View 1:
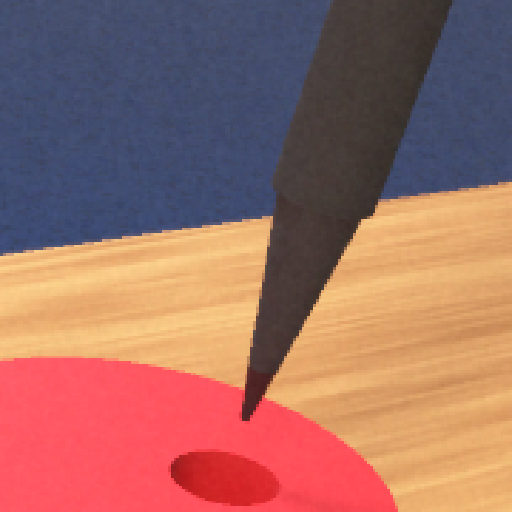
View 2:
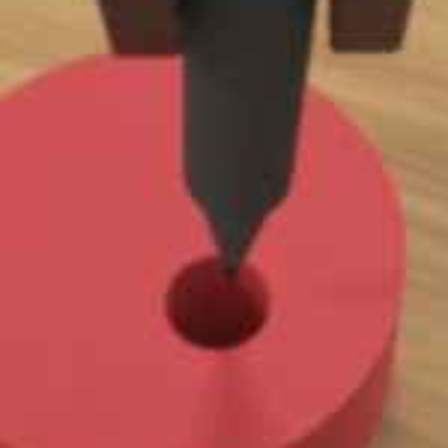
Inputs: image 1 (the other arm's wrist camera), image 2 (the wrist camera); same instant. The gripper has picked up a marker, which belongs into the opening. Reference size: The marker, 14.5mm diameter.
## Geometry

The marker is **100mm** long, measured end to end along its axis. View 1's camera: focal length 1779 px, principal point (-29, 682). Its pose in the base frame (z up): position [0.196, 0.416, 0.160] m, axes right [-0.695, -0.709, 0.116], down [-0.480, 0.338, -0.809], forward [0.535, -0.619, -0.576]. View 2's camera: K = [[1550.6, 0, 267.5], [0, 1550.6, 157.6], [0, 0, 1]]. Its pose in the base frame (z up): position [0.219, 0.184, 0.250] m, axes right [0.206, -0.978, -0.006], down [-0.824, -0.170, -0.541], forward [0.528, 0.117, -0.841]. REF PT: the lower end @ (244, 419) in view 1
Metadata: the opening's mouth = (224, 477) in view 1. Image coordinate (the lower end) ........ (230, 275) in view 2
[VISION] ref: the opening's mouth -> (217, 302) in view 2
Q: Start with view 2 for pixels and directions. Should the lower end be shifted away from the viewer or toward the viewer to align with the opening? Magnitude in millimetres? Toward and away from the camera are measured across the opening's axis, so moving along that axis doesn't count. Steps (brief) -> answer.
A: View 2: lower end at (230, 275), opening at (217, 302)
View 1: lower end at (244, 419), opening at (224, 477)
Let g be the gap along the axis, d the offset away from view 2's camera, and s the offset to the right in view 2
s ≈ 2.2 mm
In view 2 it looks 3.8 mm out along the axis: 0.46 g + 0.89 d - 0.01 s = 3.8
In view 1 it looks 8.9 mm out along the axis: 0.89 g + 0.13 d + 0.44 s = 8.9
Solving: g = 9.0 mm, d = -0.3 mm
Answer: away, 0.3 mm

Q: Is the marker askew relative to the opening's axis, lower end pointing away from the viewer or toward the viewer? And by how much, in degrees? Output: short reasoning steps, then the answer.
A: If it were straight, the marker would be seen about 28° from end-on
It's seen about 23° from end-on
Its top leans 28 - 23 = 5° toward the viewer, so its lower end points away from the viewer
Answer: away, 5°

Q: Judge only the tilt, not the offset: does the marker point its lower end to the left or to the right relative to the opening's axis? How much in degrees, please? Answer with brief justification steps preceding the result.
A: Lower end at (230, 275)
50 mm back along its center line: (242, 112)
If it were straight, that would be at (220, 80)
The difference has a component of 19.8 px to the right
At about 8.24 px/mm, that's 19.8 / 8.24 = 2.4 mm
Its top leans asin(2.4 / 50) = 3° that way, so its lower end points to the left
Answer: left, 3°
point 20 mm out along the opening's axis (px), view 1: (252, 354)
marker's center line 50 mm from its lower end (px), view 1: (363, 82)
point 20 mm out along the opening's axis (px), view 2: (213, 237)
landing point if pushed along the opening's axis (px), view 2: (232, 303)
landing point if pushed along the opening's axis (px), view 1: (232, 472)
